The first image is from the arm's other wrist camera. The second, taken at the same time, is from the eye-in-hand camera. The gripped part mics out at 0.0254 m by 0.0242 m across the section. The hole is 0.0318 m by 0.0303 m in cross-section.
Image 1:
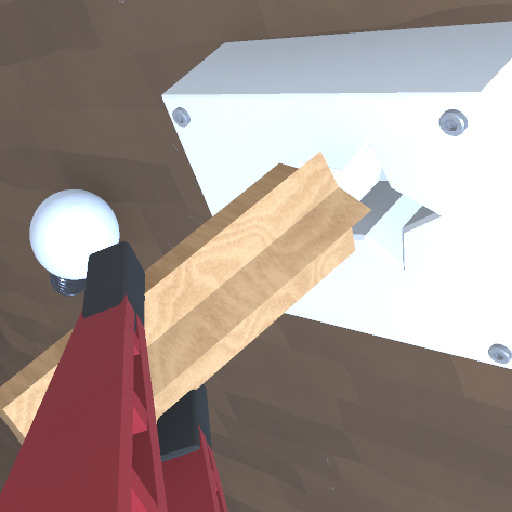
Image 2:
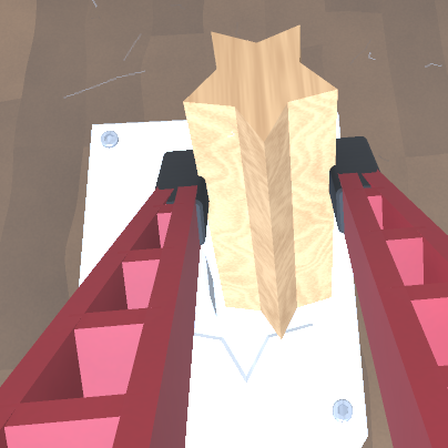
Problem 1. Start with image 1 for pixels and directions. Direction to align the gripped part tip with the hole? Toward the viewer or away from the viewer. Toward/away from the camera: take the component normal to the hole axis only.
away
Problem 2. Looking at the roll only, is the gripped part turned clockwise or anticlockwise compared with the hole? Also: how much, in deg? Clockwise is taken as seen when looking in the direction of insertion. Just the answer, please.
2 deg anticlockwise
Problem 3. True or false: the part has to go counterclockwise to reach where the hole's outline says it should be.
False.
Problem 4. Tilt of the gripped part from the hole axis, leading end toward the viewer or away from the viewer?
toward
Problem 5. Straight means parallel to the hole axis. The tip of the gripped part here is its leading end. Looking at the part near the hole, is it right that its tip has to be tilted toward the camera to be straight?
No
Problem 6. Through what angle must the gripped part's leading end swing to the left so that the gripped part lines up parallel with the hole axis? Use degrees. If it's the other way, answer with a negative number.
5
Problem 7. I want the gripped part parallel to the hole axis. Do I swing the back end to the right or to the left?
right
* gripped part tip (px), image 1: [324, 199]
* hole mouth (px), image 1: [365, 207]
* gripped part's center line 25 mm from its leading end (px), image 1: [241, 269]
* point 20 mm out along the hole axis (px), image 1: [313, 262]
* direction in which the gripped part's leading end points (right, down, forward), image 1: [0.74, -0.62, 0.26]
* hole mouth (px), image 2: [244, 304]
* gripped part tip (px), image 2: [277, 285]
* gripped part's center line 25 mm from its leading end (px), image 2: [273, 236]
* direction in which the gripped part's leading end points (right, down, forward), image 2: [0.03, 0.65, 0.76]
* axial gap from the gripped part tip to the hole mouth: 0.93 cm
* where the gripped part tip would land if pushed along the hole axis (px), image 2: [278, 296]
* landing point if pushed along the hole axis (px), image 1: [349, 174]
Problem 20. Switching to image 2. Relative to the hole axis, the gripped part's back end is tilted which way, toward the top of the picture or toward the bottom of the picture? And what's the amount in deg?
9 deg up
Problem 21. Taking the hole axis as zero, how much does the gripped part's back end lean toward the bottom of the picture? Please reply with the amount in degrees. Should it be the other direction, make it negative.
-9
